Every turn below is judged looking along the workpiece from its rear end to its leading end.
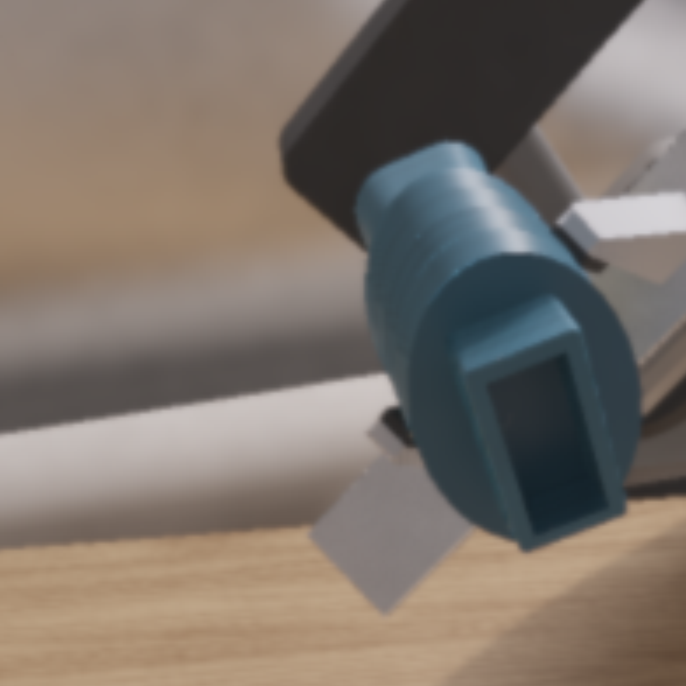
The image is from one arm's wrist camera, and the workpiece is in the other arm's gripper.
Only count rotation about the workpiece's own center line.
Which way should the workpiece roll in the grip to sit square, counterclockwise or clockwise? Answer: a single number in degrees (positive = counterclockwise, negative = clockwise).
-29
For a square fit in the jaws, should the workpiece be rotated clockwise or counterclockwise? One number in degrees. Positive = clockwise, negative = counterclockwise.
+29
